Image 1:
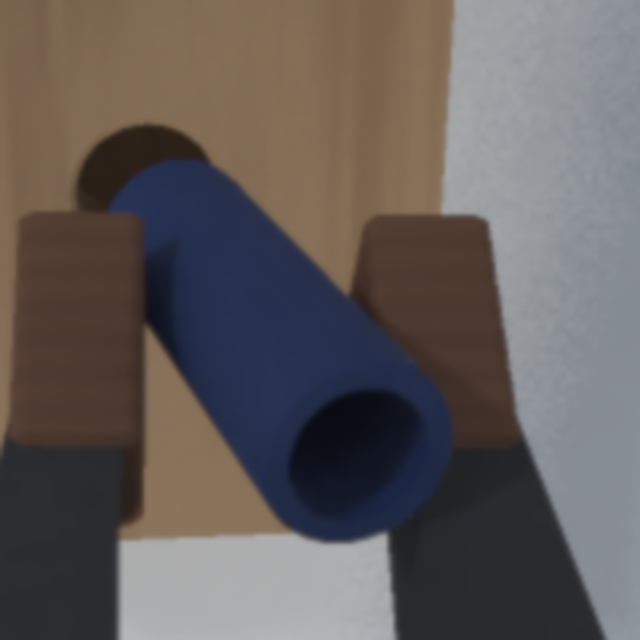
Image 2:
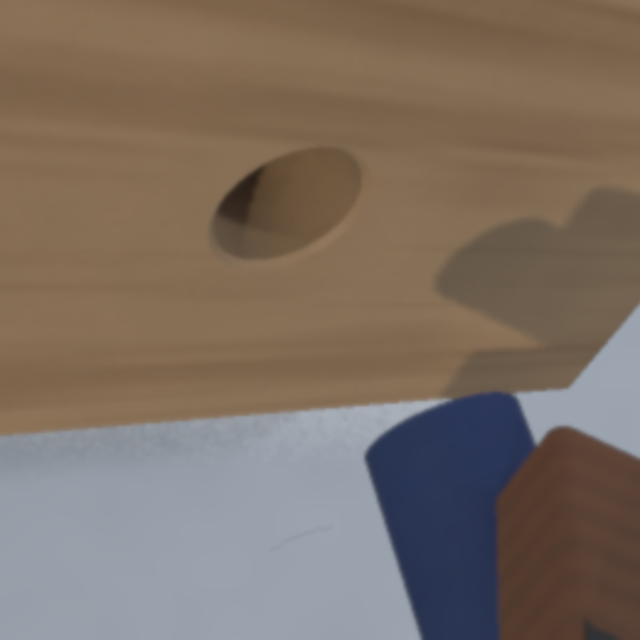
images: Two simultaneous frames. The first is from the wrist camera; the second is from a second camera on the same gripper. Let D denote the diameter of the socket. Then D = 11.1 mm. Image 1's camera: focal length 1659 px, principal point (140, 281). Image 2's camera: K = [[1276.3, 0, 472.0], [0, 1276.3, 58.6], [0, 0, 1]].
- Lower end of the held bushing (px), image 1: (177, 232)
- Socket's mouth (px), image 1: (147, 194)
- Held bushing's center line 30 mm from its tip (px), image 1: (345, 439)
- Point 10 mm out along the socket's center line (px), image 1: (157, 238)
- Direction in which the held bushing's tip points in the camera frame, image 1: [-0.26, -0.37, 0.89]
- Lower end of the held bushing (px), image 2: (442, 431)
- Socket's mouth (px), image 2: (291, 210)
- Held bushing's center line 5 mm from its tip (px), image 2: (470, 508)
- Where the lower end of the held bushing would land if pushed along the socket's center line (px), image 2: (326, 218)
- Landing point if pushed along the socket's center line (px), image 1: (155, 152)
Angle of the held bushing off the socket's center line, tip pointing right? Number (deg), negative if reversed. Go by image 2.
8.9
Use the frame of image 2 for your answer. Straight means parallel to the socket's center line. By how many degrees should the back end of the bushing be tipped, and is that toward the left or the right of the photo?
8.9°, toward the right.
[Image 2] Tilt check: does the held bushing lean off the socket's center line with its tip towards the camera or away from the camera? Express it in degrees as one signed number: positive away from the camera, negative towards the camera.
-6.6
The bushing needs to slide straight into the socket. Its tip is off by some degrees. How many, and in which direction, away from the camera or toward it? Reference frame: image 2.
6.6 degrees, toward the camera.
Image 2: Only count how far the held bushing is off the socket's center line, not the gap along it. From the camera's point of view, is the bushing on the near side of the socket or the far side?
The far side.
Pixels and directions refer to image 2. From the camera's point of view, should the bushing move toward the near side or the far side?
Toward the near side.
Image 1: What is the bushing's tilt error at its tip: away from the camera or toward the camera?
The tip is off by 3.8° toward the camera.
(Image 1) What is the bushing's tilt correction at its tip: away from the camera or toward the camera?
The tip needs 3.8° away from the camera.
